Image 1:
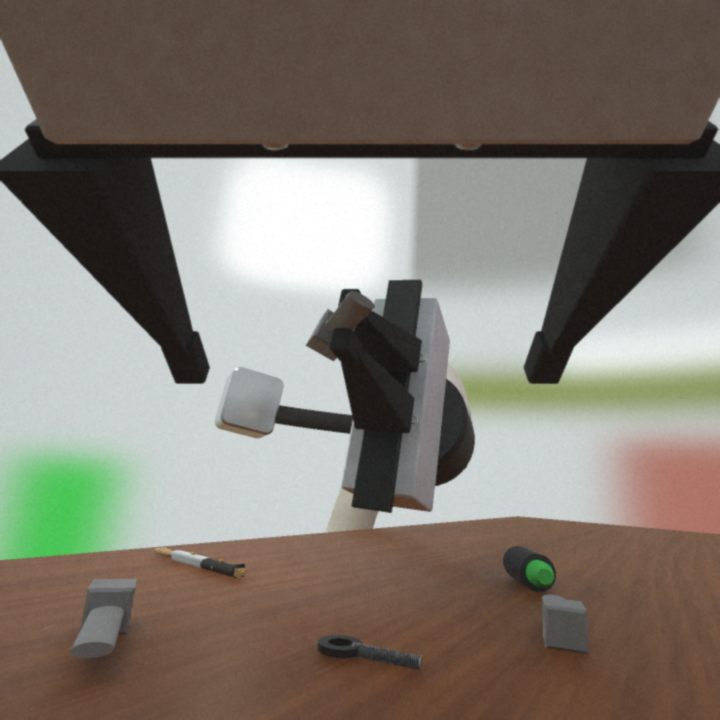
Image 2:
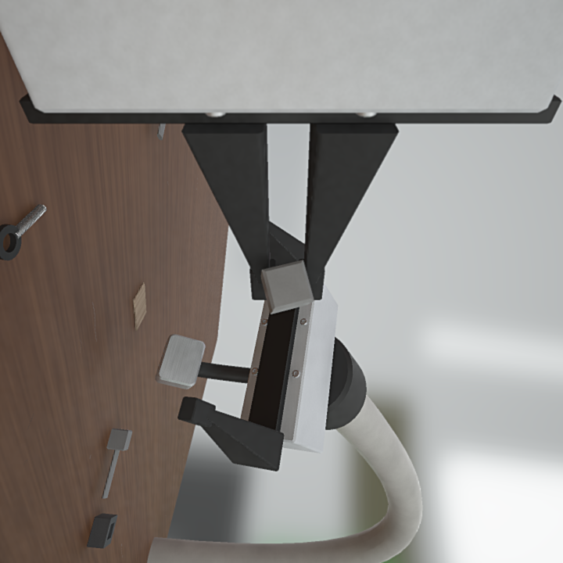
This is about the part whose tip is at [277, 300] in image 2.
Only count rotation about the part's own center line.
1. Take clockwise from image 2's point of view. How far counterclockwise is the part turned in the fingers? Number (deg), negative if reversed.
15
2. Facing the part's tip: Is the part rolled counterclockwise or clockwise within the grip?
Clockwise
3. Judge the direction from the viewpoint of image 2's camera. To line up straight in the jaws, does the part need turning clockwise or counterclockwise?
Clockwise
